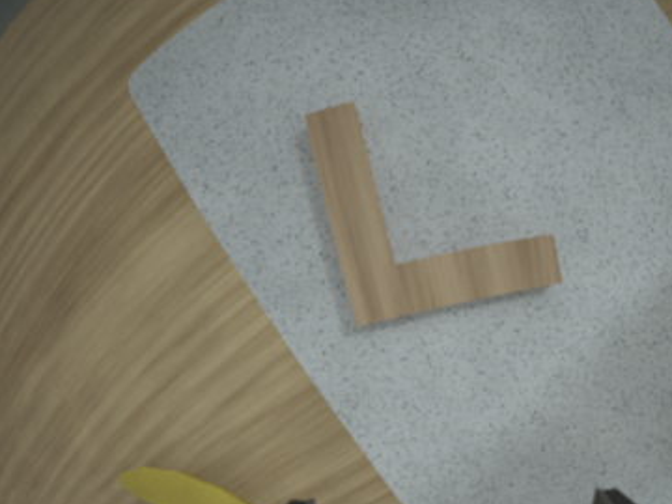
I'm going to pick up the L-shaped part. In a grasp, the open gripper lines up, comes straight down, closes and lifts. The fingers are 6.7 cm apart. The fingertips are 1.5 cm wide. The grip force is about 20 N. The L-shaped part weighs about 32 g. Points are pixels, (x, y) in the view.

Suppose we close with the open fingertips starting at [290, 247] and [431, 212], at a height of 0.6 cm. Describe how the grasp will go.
It's held firmly, and lifts cleanly.
